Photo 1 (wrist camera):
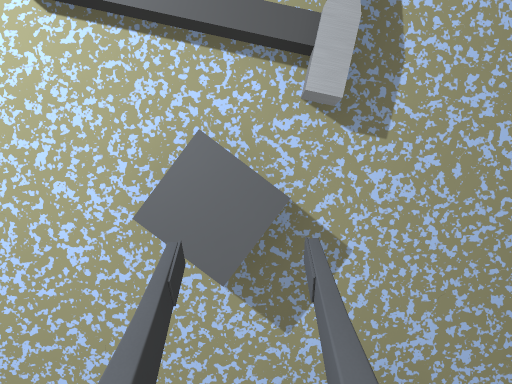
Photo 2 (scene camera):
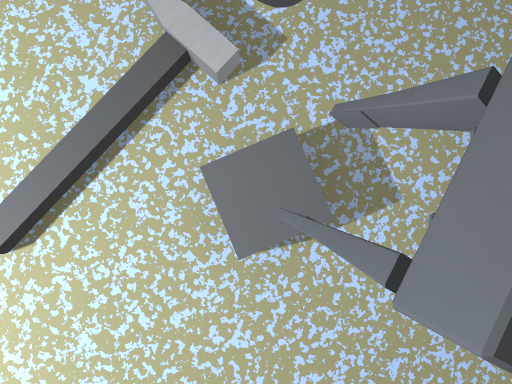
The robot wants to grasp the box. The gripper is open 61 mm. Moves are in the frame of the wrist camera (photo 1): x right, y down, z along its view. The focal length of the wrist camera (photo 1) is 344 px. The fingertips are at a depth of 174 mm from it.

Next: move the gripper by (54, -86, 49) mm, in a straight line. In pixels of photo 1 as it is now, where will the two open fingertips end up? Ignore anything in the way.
(282, 105) and (376, 102)

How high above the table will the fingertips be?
31 mm

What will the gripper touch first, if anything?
Nothing
